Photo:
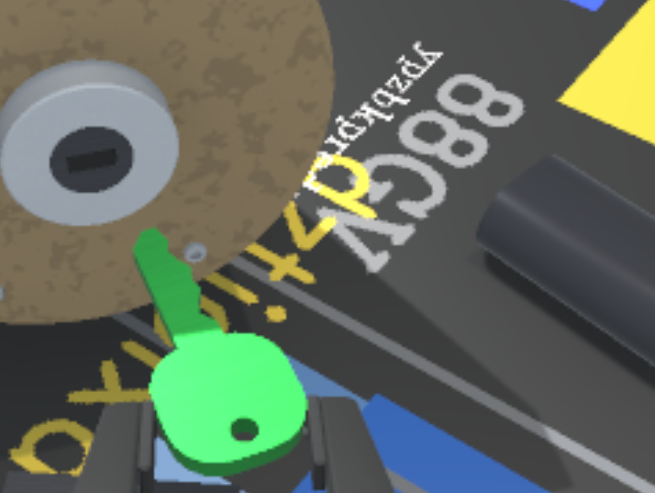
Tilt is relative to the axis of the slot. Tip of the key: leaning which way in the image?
Left
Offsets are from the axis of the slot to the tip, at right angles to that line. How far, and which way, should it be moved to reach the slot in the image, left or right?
5.1 mm left
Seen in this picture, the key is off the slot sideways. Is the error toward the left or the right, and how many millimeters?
Toward the right, 5.1 mm
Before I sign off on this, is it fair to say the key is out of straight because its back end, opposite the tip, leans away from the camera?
Yes
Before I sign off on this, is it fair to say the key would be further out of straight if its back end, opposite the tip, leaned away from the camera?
Yes
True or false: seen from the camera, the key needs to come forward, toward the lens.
True
